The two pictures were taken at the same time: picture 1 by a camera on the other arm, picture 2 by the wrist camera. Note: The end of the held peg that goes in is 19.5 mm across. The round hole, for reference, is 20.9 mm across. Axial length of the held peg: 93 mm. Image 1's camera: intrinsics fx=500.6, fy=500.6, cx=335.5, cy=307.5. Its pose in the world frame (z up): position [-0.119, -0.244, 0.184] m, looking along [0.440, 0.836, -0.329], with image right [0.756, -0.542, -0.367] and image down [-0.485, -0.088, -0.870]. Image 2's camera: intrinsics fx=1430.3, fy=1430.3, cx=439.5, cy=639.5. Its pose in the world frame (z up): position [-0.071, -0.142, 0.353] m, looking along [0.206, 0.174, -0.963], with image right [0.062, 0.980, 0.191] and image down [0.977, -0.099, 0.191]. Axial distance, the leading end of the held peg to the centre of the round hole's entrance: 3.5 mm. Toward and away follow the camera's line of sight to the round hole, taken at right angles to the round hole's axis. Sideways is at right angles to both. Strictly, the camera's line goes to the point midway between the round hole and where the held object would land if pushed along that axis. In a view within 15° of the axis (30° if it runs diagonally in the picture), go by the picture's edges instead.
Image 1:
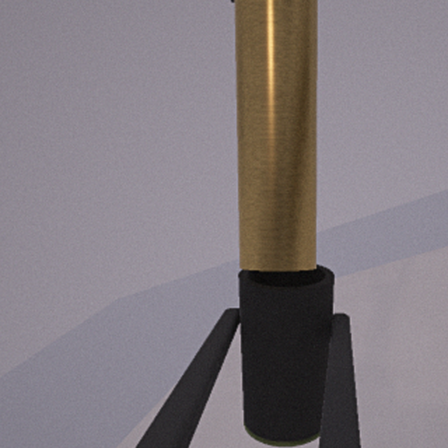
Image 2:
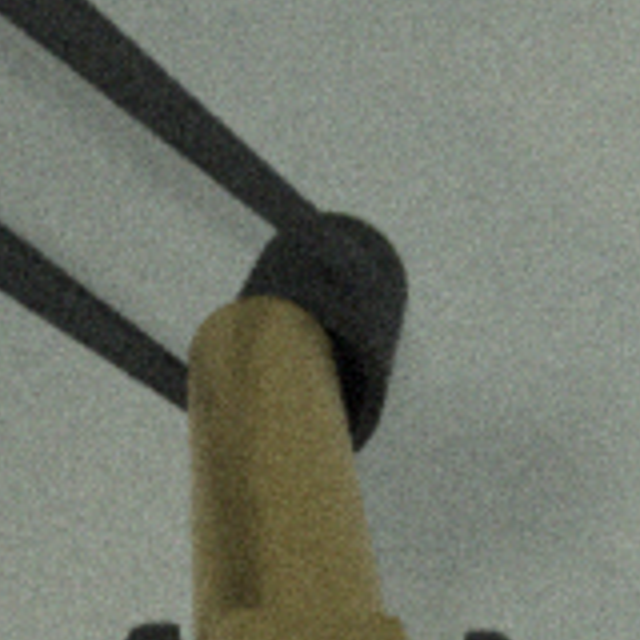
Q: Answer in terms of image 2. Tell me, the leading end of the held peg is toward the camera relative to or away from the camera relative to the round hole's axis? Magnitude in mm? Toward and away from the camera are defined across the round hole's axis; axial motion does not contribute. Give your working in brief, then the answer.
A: Image 2: leading end at [260, 365], round hole at [293, 388]
Image 1: leading end at [278, 267], round hole at [286, 274]
Let g be the gap along the axis, d the offset away from image 2's camera, and s the offset to the right in image 2
s ≈ -5.2 mm
In image 2 it looks -1.2 mm out along the axis: 0.38 g + 0.92 d + 0.03 s = -1.2
In image 1 it looks 1.6 mm out along the axis: 0.95 g + 0.02 d + 0.31 s = 1.6
Solving: g = 3.4 mm, d = -2.6 mm
So: 2.6 mm toward
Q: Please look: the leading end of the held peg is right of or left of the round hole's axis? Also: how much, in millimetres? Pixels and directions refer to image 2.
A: 5.2 mm left
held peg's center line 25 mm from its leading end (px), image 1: [277, 166]
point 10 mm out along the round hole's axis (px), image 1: [286, 237]
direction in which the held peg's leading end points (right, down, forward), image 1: [-0.01, 0.99, 0.16]
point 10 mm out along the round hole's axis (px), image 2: [282, 415]
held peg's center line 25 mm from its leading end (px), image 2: [271, 455]
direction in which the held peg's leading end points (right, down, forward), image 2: [-0.15, -0.59, 0.80]
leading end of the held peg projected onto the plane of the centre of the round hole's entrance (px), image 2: [264, 356]
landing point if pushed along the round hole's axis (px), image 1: [278, 280]
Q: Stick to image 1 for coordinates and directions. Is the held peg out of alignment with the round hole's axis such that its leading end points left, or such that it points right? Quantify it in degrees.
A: 0°
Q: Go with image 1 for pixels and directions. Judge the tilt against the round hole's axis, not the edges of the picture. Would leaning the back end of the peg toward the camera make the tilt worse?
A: No
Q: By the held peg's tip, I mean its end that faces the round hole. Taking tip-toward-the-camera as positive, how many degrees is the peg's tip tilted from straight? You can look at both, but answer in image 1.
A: 13 degrees
